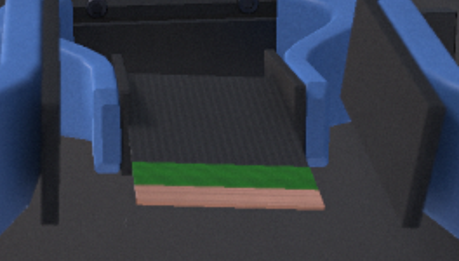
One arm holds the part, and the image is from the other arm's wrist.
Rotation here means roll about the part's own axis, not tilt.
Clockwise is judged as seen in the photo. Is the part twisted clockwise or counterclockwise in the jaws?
clockwise
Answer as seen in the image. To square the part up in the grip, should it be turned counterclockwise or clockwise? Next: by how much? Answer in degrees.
counterclockwise, 4°
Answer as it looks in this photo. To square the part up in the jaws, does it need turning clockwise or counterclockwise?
counterclockwise
